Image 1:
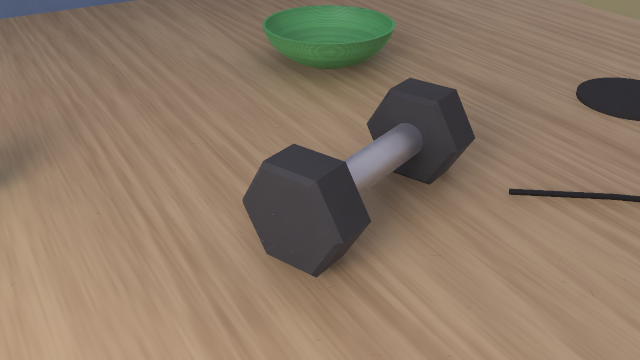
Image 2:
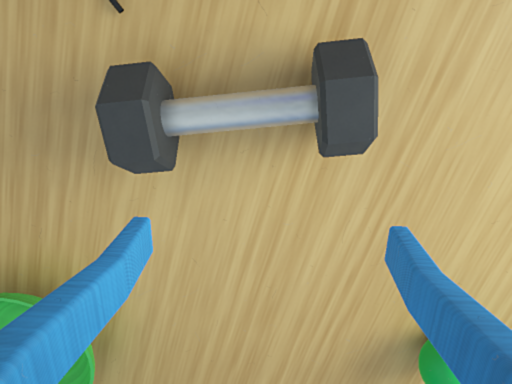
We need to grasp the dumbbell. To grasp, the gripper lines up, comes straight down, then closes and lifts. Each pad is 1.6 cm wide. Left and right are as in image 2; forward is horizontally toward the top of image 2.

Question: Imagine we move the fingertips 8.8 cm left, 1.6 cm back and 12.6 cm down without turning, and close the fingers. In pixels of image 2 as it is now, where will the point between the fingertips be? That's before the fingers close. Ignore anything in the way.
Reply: (142, 166)

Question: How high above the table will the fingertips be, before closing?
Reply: 4.0 cm

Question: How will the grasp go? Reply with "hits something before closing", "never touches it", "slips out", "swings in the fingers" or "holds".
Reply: slips out
